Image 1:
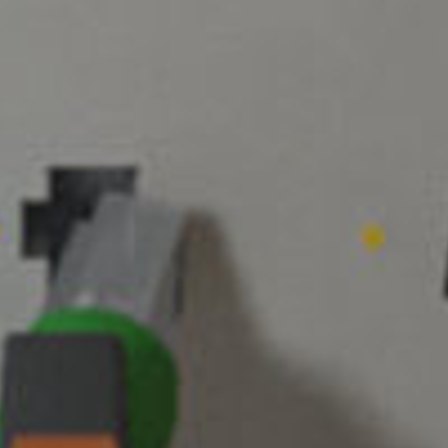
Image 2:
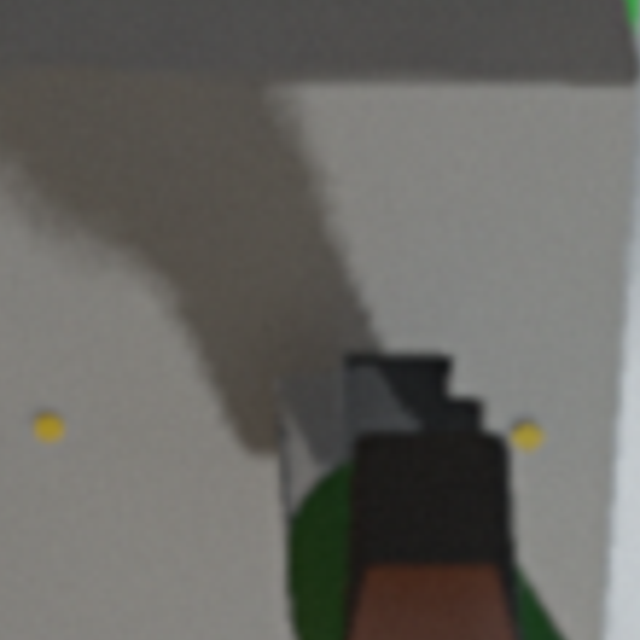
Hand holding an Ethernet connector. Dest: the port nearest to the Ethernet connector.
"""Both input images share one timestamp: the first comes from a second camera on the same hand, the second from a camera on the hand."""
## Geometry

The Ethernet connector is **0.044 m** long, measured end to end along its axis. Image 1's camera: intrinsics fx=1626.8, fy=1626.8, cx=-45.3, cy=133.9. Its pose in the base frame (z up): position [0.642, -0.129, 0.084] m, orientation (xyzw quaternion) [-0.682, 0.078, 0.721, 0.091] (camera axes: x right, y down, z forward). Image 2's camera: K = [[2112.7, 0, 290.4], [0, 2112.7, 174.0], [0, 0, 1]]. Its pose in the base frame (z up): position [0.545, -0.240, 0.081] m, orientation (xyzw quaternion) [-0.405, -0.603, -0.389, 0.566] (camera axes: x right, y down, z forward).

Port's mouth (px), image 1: (90, 231)
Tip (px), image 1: (145, 252)
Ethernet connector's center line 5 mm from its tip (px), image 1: (131, 292)
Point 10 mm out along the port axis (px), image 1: (93, 297)
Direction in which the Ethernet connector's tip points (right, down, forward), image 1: [0.30, -0.57, 0.76]
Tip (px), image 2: (327, 452)
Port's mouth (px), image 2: (395, 432)
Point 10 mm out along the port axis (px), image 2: (393, 524)
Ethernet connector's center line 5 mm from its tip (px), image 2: (345, 486)
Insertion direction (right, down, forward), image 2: [0.06, -0.46, 0.89]
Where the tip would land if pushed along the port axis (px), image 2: (329, 427)
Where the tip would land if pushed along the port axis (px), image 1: (143, 234)
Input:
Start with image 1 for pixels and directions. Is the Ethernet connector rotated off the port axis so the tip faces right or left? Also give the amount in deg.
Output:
15° right
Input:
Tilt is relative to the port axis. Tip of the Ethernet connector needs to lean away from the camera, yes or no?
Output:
Yes
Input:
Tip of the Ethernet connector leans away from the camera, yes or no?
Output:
No
